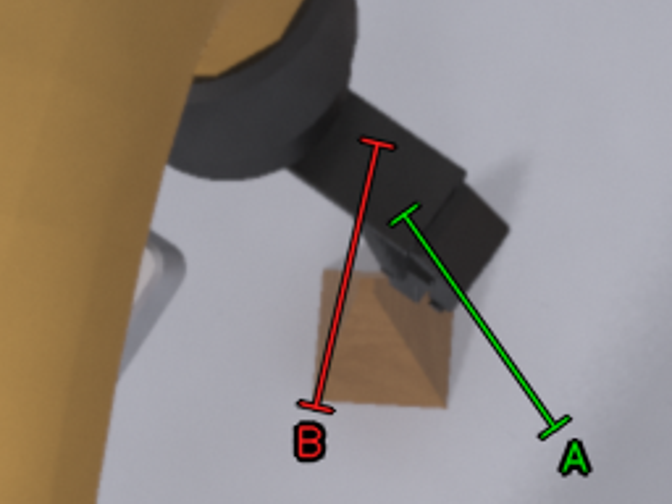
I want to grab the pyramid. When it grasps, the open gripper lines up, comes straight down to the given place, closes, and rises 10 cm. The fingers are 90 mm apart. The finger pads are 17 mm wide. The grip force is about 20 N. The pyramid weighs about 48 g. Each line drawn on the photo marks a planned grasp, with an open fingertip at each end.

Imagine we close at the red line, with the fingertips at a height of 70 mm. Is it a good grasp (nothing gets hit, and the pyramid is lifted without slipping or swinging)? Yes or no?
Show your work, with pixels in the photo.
Open fingertips: [315, 407] and [377, 143]
Way in: clear.
The fingers overlap it by 27 mm from their tips.
Width at the pads: 17 mm
Once gripped, the pads press on it about 15° from head-on.
Weight: about 48 g
Center of mass: [379, 325], 5 mm horizontally from the middle of where it's gripped
The pads can hold that.
Answer: Yes
